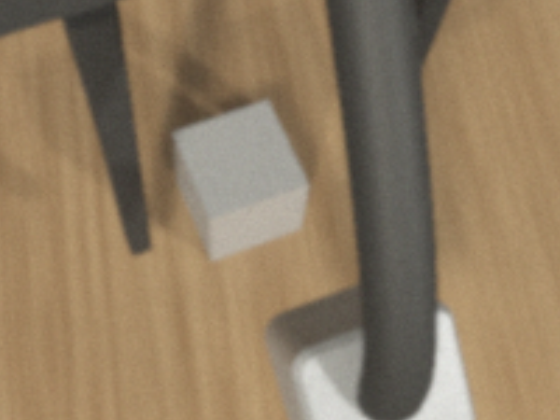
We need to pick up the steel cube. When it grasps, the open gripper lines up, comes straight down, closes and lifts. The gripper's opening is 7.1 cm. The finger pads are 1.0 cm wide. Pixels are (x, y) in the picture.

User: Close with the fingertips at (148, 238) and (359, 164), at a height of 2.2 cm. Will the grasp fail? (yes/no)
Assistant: no
